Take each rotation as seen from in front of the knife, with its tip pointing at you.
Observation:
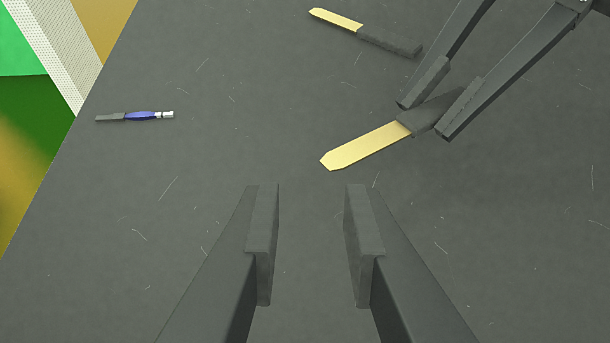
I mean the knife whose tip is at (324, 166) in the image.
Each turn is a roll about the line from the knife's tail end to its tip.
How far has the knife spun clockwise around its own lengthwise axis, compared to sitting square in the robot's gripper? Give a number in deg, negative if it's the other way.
-6
